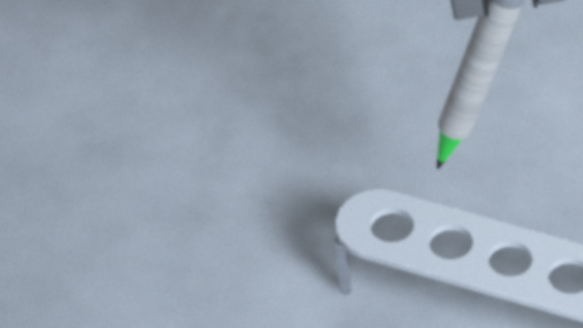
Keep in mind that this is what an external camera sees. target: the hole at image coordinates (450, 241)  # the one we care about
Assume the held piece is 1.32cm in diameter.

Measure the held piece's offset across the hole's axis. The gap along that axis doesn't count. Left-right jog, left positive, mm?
-5 mm

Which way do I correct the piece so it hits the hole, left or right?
right

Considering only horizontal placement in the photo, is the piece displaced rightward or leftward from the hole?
It's displaced leftward.

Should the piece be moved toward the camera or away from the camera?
toward the camera

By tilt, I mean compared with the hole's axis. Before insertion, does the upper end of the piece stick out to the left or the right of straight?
right

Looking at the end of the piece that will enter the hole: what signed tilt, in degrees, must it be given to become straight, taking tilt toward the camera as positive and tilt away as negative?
-2°

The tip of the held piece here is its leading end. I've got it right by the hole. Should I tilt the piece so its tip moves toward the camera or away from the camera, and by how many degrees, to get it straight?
Tip away from the camera, 2°

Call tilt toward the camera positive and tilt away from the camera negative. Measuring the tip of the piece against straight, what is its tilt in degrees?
+2°
